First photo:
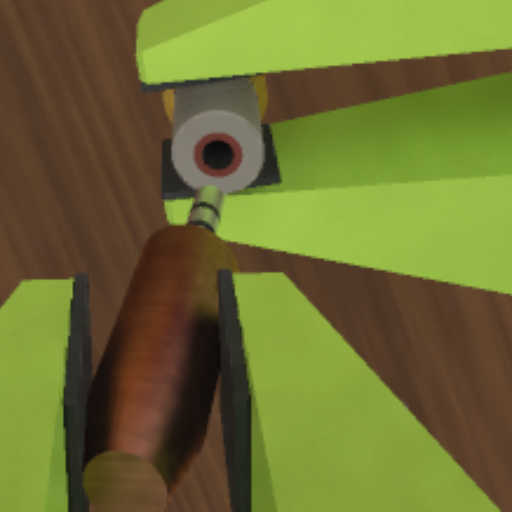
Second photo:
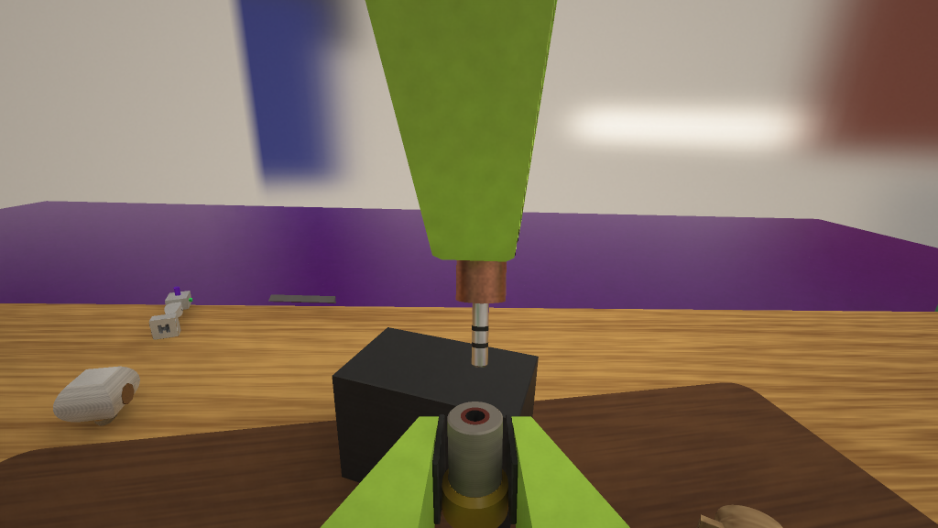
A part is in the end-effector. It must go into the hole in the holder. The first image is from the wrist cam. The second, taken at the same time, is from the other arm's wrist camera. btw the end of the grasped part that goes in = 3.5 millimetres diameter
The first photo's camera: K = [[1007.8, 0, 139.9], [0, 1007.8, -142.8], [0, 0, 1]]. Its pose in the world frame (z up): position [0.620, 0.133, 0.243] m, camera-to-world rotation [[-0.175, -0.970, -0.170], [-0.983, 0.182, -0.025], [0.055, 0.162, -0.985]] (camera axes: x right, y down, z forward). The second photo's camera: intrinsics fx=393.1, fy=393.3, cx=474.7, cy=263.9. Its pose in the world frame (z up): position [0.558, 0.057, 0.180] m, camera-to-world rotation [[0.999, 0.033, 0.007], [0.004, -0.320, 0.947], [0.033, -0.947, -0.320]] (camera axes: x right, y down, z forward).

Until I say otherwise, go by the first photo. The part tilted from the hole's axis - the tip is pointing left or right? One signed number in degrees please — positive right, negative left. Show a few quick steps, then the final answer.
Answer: Tip at (210, 196)
30 mm back along its center line: (157, 378)
If it were straight, that would be at (216, 380)
The difference has a component of 59.3 px left
At about 11.27 px/mm, that's 59.3 / 11.27 = 5.3 mm
Its back end leans asin(5.3 / 30) = 10° that way, so its tip points right
So: 10
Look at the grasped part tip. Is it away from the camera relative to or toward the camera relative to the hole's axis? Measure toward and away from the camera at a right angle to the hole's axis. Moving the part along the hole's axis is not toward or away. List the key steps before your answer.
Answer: The first photo: tip at (210, 196), hole at (217, 154)
The second photo: tip at (479, 366), hole at (475, 415)
Let g be the gap along the axis, d the offset away from the first photo's camera, and s the offset to the right in the first photo
s ≈ -1.1 mm
In the first photo it looks 4.6 mm out along the axis: 0.48 g + 0.88 d + 0.01 s = 4.6
In the second photo it looks 9.8 mm out along the axis: 0.84 g + 0.07 d - 0.54 s = 9.8
Solving: g = 11.0 mm, d = -0.8 mm
So: Toward
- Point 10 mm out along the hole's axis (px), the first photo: (219, 197)
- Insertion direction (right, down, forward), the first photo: [0.05, -0.21, 0.98]
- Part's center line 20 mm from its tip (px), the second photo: (481, 271)
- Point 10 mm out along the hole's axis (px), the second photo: (475, 373)
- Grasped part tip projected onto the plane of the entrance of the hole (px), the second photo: (479, 413)
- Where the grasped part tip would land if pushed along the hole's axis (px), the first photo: (209, 149)
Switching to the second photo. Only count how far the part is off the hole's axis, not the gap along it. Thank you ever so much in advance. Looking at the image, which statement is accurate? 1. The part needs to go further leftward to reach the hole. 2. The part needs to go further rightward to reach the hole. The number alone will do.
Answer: 1
